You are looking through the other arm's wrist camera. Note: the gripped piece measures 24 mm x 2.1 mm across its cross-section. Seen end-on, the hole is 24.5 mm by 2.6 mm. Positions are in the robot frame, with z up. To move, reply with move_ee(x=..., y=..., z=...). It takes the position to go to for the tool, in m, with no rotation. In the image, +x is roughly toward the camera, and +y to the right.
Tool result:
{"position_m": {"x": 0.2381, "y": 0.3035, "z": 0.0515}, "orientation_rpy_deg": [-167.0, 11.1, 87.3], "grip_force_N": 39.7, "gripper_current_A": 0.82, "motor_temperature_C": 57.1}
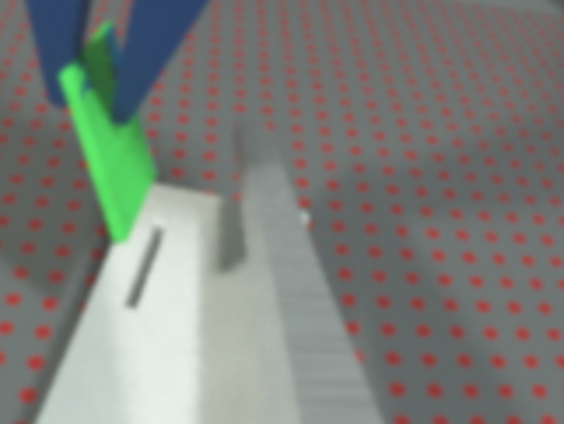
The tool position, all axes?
{"x": 0.2381, "y": 0.3035, "z": 0.0515}
